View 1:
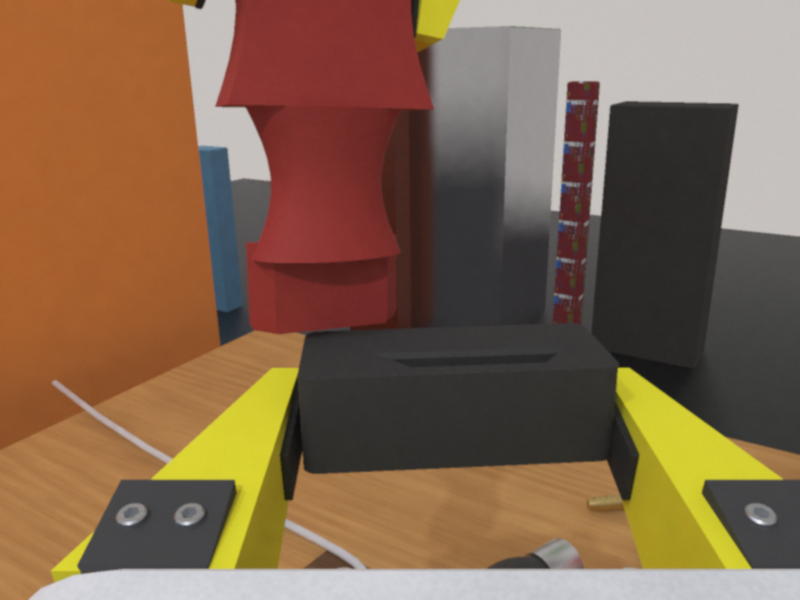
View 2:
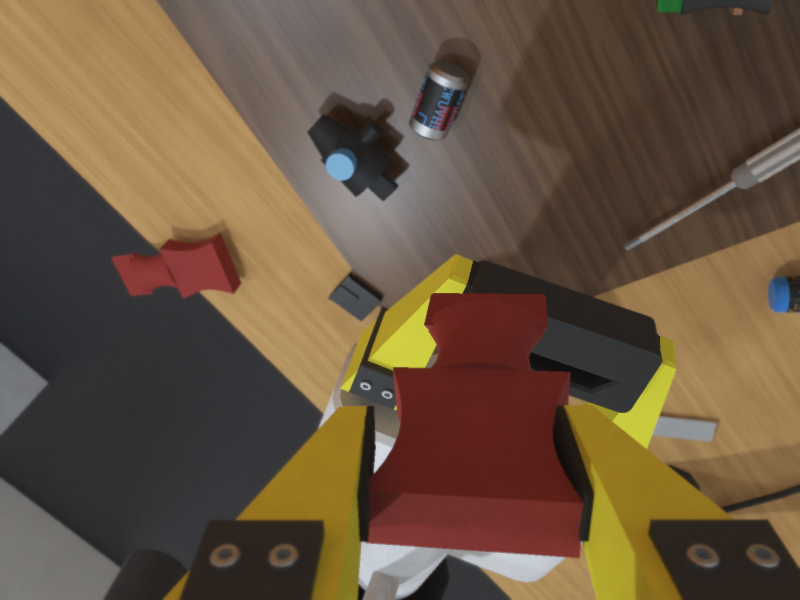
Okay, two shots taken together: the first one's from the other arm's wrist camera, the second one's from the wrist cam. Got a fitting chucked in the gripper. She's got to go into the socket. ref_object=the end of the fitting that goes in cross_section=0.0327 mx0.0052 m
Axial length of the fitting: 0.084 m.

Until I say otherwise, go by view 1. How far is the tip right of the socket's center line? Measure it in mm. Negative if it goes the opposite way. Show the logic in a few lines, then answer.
Tip at [330, 325], socket at [475, 357]
Gap along the axis ≈ 1.5 mm
Pushed straight in, it lands at [330, 332]
Its miss has a component of 144.5 px left
Scale that way ≈ 4.97 px/mm
Offset = 144.5 / 4.97 = 29.1 mm
So: -29.1

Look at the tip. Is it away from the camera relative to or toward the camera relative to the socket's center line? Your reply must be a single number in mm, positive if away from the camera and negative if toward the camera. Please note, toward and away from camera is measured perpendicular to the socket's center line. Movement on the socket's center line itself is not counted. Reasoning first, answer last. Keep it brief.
View 1: tip at [330, 325], socket at [475, 357]
View 2: tip at [487, 300], socket at [557, 371]
Let g be the gap along the axis, d the offset away from view 1's camera, and s the offset to the right in view 1
s ≈ -29.1 mm
In view 1 it looks 5.8 mm out along the axis: 0.93 g + 0.37 d + 0.04 s = 5.8
In view 2 it looks -19.7 mm out along the axis: 0.62 g - 0.71 d + 0.34 s = -19.7
Solving: g = 1.5 mm, d = 15.1 mm
So: +15.1

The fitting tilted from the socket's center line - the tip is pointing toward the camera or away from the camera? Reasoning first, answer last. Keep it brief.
If it were straight, the fitting would be seen about 71° from end-on
It's seen about 75° from end-on
Its back end leans 75 - 71 = 4° away from the camera, so its tip points toward the camera
So: toward

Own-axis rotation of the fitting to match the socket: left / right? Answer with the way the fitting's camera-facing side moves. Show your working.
Across its tip, its midline runs from [260, 333] to [394, 318]
Matched to the socket, that would run from [259, 326] to [400, 324]
So it's rolled about 20° right
So: left
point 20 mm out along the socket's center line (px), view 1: [477, 255]
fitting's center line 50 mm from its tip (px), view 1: [325, 77]
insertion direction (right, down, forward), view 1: [0.01, 0.95, 0.30]
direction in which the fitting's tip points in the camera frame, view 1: [-0.01, 0.97, 0.23]
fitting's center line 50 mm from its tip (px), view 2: [478, 408]
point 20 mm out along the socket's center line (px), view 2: [557, 415]
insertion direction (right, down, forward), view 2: [0.19, -0.54, 0.82]
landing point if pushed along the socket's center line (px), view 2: [488, 298]

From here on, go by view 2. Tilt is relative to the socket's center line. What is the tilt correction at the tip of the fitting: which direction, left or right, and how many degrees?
Right, 2°
